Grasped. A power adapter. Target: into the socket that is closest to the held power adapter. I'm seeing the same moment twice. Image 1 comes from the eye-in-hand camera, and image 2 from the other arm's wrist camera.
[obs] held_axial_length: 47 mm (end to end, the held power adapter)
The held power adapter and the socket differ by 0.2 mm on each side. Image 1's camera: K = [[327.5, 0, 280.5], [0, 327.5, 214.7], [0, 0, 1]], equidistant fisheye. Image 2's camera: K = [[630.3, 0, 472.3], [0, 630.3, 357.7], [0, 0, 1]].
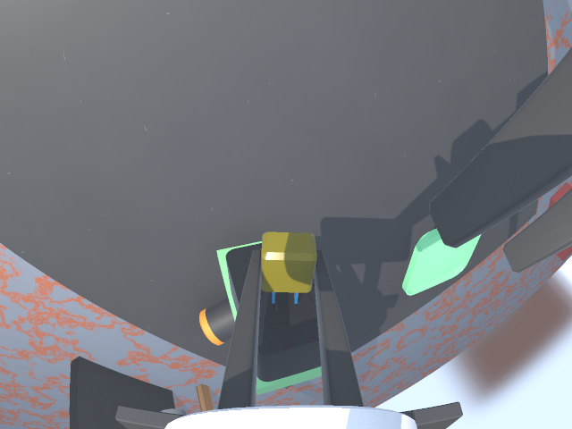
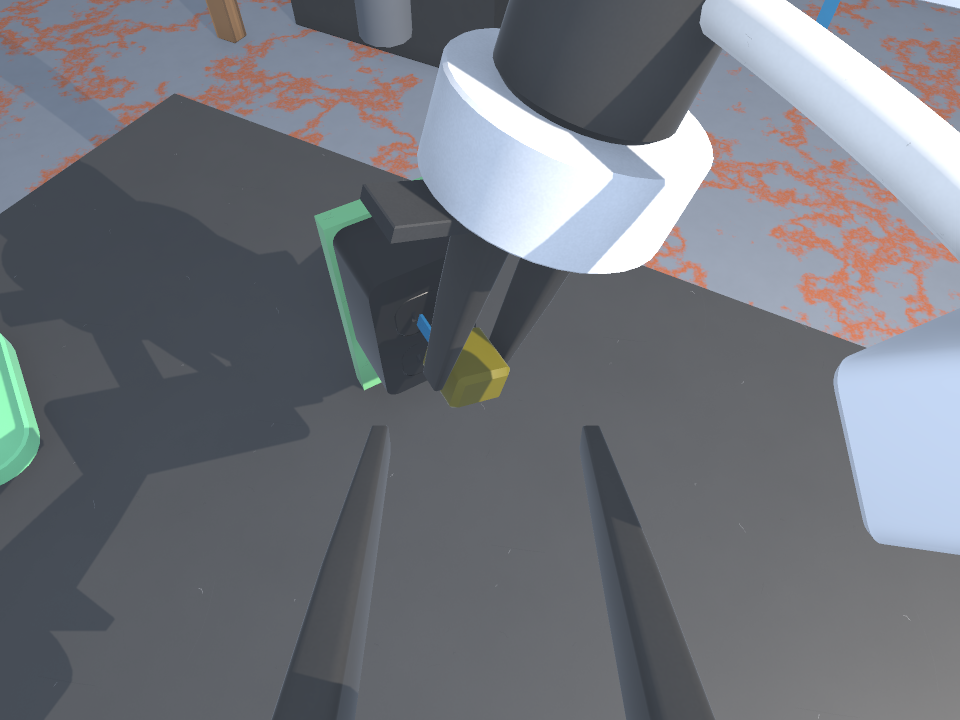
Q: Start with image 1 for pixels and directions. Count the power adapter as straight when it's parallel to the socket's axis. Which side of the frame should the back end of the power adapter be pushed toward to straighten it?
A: Left
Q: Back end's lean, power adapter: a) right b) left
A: a
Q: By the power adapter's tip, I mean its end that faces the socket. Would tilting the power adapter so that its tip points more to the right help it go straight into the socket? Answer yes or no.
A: yes
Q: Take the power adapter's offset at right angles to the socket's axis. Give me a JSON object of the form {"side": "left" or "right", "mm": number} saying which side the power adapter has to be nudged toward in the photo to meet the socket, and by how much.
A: {"side": "right", "mm": 1}
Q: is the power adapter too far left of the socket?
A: yes
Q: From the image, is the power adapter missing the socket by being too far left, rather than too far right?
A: Yes
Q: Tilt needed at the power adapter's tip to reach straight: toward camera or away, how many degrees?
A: Toward, 2°
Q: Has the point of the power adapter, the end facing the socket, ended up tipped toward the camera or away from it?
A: Away from it
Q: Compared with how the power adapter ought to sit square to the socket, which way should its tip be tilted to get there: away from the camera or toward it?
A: Toward it
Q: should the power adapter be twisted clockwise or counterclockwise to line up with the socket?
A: counterclockwise
